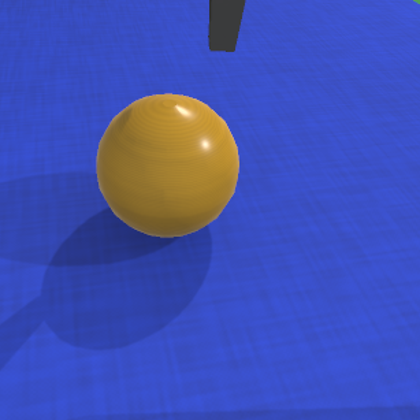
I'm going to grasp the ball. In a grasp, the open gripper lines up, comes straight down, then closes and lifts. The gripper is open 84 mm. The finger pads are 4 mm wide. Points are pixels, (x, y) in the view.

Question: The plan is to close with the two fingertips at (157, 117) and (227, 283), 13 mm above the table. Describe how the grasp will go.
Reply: It's held firmly, and lifts cleanly.
